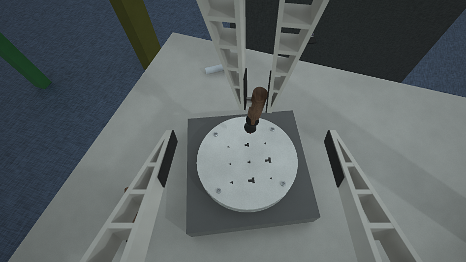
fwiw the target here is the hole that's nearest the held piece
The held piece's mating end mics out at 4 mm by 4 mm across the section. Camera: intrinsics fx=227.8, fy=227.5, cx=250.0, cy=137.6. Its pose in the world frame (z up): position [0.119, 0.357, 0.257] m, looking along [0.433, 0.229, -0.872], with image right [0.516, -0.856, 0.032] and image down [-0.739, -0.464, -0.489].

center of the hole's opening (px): [246, 145]
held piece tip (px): [248, 132]
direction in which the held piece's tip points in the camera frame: [-0.14, 0.43, 0.89]
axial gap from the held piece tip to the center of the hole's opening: 23.0 mm
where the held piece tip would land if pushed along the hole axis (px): [248, 143]

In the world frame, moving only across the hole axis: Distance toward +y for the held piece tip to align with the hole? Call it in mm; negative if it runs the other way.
0.2

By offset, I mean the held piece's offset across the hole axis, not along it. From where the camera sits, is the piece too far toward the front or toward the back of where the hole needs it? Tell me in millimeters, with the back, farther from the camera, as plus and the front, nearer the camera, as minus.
+2.2 mm

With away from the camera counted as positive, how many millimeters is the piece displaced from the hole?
2.2 mm

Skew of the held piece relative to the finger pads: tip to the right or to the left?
left

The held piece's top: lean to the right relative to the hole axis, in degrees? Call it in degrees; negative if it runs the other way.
6

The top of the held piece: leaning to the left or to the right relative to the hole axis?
right

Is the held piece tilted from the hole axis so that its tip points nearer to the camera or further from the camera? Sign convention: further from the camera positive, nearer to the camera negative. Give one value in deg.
3

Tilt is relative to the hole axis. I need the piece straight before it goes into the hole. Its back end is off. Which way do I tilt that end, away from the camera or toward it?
Away from the camera.

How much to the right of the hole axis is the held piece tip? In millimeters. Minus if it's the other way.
1.5

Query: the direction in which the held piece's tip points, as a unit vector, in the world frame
[-0.01, 0.12, -0.99]

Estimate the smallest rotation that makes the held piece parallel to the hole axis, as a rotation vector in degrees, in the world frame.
[-7, 0, 0]

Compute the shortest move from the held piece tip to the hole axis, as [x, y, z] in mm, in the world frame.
[-2.7, 0.2, 0.0]

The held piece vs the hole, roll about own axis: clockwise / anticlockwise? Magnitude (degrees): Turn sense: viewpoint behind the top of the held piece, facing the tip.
Can't tell exactly from this view: probably between 55 degrees clockwise and 15 degrees anticlockwise. I'd look again from closer, or from another side.
